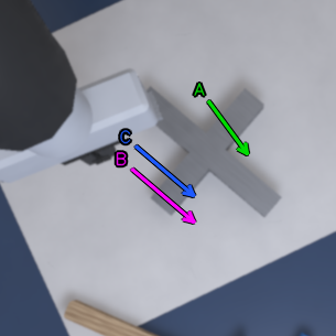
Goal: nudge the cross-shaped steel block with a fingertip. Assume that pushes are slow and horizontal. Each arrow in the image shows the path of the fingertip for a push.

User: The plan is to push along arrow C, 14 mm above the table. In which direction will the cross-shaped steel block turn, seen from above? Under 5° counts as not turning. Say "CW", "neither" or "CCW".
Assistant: CCW
